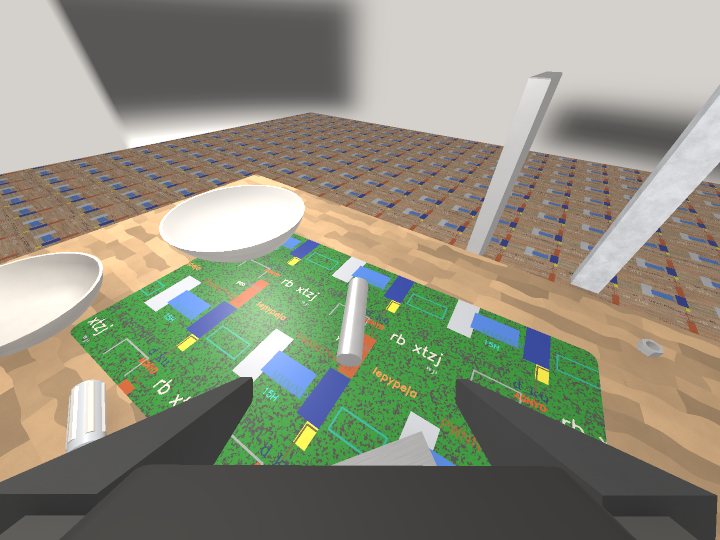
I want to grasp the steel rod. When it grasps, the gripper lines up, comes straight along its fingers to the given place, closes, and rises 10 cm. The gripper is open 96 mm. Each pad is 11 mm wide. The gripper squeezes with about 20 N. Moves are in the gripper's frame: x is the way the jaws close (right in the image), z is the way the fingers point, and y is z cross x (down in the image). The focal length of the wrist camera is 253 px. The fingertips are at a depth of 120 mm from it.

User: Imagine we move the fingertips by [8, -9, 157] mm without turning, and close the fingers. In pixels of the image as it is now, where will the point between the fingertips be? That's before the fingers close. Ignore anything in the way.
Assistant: [362, 311]

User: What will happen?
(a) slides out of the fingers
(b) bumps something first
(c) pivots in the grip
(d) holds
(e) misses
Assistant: d
